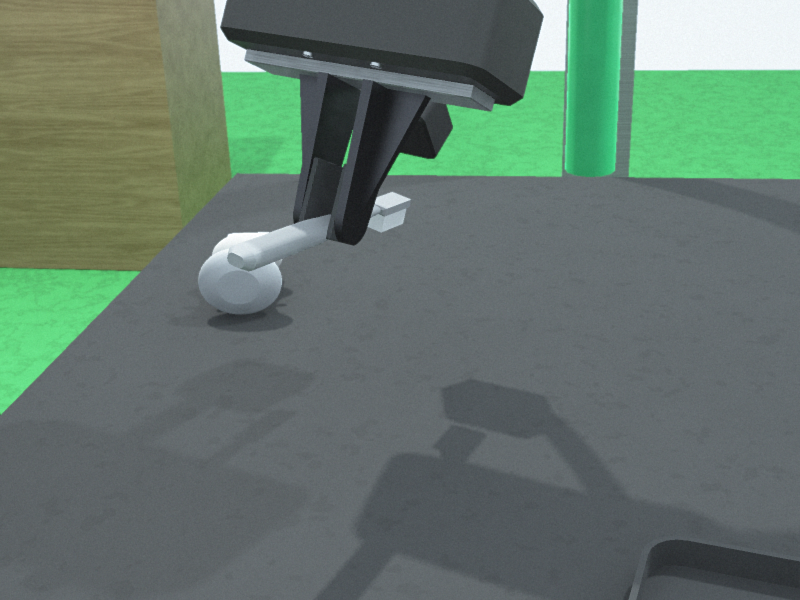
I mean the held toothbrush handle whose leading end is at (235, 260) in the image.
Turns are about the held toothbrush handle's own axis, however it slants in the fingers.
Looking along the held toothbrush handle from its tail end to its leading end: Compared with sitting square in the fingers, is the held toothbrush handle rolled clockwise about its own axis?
No
